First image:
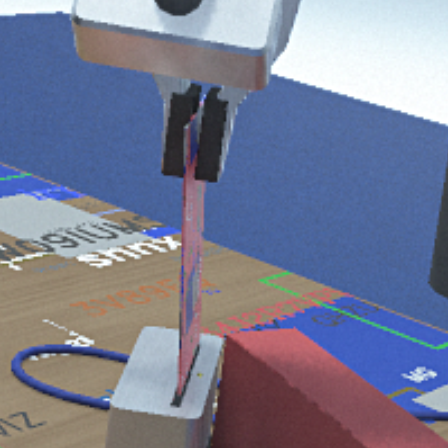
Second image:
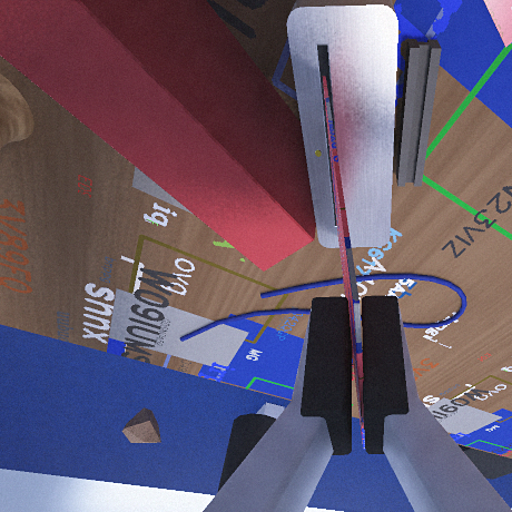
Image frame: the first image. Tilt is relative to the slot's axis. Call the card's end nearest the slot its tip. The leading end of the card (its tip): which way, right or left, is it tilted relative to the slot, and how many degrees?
Right, 5.8°
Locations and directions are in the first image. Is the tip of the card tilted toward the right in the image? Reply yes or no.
yes
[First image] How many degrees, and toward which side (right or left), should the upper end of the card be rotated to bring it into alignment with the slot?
5.8° to the right
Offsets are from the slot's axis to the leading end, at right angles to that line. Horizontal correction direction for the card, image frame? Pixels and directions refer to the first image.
left
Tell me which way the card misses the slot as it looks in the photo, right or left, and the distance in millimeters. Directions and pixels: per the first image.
Right, 0.6 millimeters
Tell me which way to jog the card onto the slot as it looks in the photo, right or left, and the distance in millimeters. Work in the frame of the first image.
Left, 0.6 millimeters
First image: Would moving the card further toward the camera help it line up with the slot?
Yes
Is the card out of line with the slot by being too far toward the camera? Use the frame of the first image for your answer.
No
